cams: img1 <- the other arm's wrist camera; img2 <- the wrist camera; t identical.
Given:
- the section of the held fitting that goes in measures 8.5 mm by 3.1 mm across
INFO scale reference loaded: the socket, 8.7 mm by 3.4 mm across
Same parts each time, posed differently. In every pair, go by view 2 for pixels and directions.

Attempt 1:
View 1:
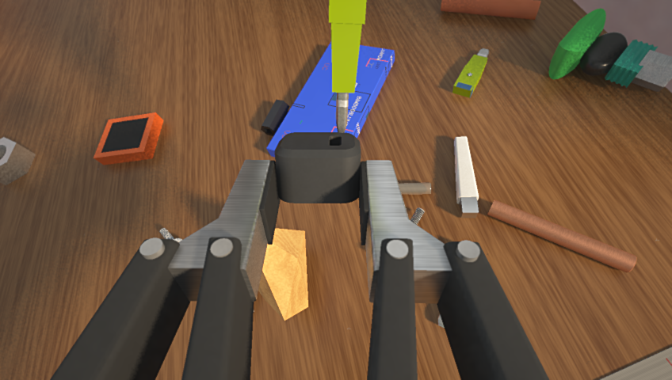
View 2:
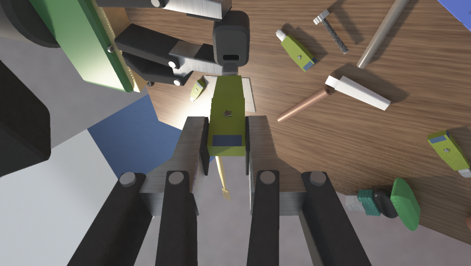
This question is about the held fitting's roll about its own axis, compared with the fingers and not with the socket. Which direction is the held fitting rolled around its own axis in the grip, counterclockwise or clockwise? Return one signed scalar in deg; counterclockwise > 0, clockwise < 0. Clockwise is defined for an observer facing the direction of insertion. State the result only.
0
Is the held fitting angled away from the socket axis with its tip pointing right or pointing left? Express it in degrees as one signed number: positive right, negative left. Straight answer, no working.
0
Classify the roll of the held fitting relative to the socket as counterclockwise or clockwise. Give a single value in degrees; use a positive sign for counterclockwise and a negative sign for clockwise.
2
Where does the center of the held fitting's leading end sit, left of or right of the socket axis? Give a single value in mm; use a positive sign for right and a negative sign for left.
-0.3
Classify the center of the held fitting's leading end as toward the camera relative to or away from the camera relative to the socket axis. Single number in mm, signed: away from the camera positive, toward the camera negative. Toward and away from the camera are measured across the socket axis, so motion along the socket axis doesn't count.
1.7
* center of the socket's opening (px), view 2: (231, 57)
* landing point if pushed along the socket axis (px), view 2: (230, 60)

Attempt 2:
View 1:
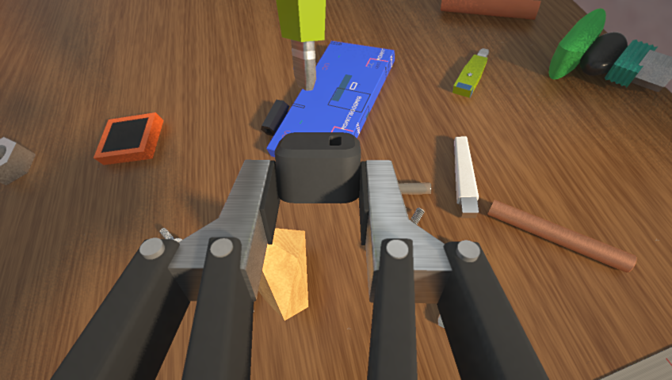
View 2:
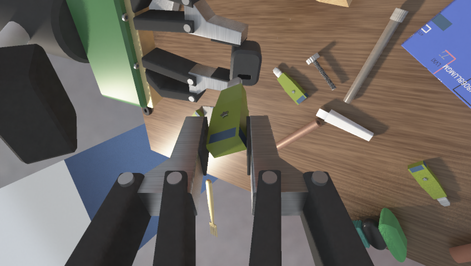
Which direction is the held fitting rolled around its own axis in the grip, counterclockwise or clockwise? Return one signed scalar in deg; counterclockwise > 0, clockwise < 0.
24
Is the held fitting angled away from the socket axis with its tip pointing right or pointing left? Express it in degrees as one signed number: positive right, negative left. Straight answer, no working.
3
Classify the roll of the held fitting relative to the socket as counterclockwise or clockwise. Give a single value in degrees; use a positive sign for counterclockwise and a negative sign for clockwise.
30
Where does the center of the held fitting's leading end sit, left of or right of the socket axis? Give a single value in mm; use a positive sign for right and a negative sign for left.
-5.5
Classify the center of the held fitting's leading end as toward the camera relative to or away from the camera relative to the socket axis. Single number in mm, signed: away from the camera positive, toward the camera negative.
-8.0
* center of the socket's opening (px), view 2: (244, 77)
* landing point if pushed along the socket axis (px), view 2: (235, 65)

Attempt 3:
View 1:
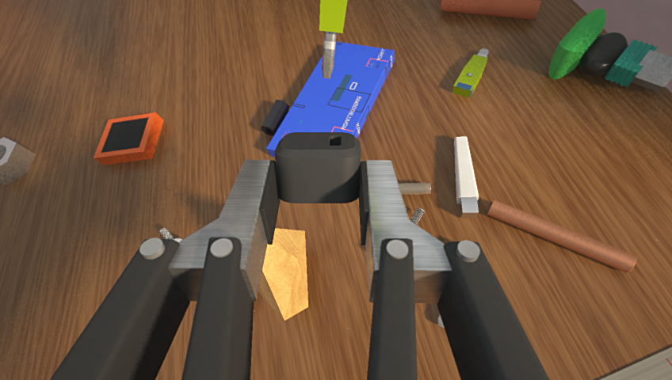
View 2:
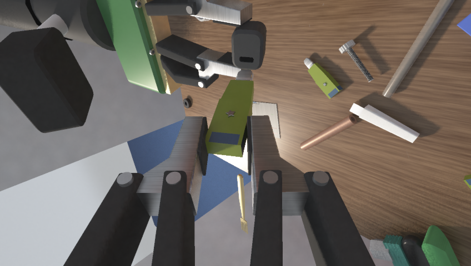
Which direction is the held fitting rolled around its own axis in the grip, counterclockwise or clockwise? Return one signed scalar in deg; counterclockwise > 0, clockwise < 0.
4
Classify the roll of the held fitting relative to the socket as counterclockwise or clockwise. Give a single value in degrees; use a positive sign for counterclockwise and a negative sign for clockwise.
3
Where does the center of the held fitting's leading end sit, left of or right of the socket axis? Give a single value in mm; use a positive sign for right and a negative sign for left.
2.2
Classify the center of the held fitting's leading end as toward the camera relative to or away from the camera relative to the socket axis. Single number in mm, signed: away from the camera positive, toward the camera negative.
-3.3
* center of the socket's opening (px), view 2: (246, 59)
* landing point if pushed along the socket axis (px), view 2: (251, 56)

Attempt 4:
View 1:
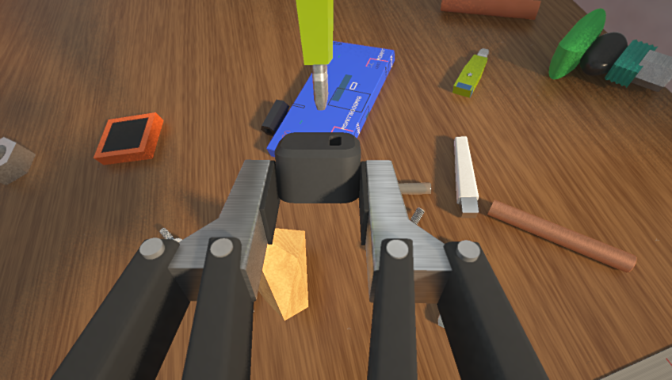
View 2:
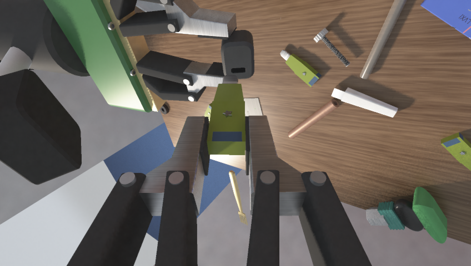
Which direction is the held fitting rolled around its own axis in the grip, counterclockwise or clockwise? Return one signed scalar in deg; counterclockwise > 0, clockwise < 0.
-1
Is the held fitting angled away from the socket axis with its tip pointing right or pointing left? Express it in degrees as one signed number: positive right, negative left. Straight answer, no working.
0
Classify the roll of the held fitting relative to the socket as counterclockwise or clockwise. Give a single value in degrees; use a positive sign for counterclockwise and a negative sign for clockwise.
-4
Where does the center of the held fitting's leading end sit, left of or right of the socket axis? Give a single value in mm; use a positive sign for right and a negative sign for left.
-4.5
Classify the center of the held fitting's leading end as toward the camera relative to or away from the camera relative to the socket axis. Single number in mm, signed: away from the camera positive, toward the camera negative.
-3.0
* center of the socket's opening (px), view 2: (238, 70)
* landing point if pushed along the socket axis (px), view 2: (231, 65)

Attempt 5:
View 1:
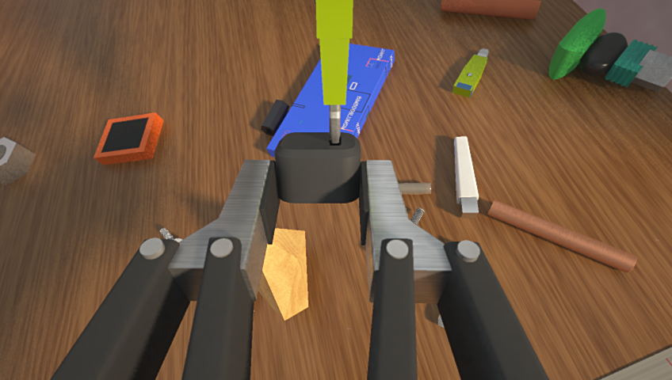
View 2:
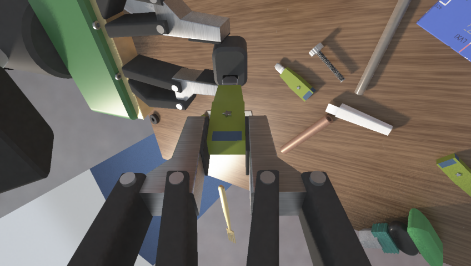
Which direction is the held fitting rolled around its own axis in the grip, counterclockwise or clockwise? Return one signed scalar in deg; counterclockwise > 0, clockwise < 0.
0
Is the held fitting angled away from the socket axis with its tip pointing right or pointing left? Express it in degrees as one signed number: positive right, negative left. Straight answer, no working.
0
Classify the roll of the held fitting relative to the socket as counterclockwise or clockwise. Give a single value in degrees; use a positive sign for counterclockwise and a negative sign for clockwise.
0
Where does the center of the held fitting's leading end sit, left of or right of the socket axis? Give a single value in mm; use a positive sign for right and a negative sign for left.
0.0
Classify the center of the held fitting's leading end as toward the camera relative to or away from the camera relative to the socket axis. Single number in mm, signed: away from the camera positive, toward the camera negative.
0.0
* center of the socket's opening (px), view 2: (230, 77)
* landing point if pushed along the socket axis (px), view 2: (230, 77)

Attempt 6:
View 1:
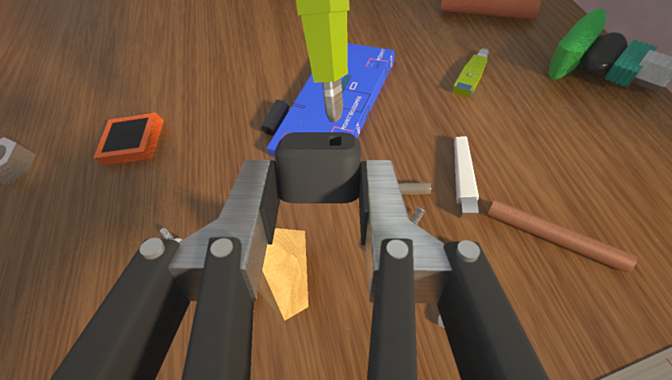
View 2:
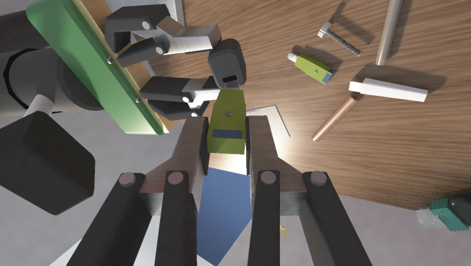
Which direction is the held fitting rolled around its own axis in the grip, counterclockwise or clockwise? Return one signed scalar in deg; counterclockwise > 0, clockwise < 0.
-4
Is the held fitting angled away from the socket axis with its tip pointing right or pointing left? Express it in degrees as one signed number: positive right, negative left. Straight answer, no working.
2
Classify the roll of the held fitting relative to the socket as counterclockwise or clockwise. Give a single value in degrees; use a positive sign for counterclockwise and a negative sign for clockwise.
-18
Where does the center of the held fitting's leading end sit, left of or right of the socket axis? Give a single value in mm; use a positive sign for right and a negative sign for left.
1.9
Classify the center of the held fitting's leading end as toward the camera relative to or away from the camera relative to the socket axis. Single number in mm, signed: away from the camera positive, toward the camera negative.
-0.6
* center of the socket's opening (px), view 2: (229, 79)
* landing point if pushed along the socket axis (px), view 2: (233, 78)
